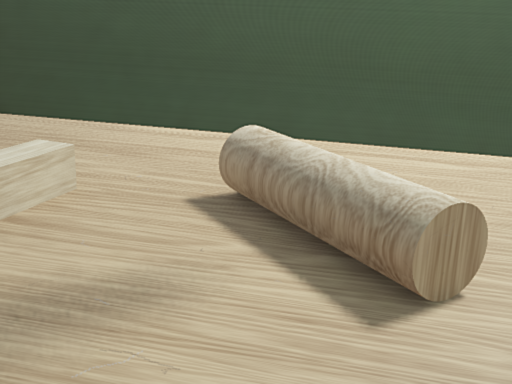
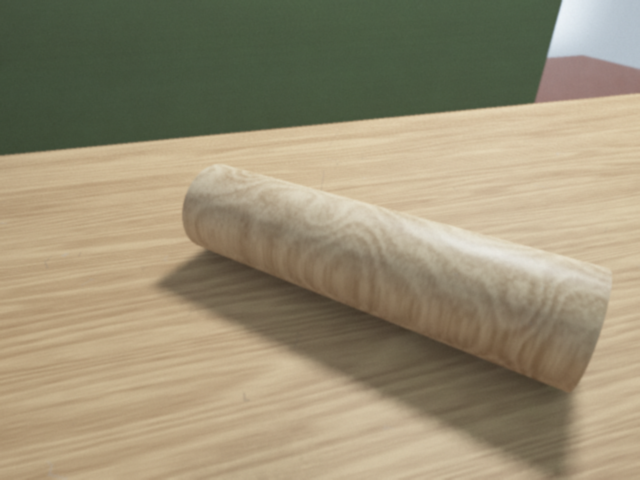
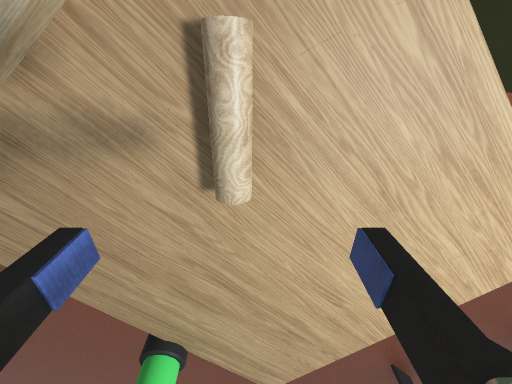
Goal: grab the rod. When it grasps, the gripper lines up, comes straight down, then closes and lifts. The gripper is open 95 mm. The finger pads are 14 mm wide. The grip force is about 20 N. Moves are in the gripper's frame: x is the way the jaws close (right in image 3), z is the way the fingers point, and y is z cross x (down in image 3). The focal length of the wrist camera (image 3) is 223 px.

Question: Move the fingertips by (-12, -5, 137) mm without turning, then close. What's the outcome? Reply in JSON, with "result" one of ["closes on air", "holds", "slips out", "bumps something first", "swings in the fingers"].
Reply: {"result": "closes on air"}

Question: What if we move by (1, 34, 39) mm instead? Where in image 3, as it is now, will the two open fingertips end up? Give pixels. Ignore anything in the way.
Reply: (156, 243) and (316, 242)
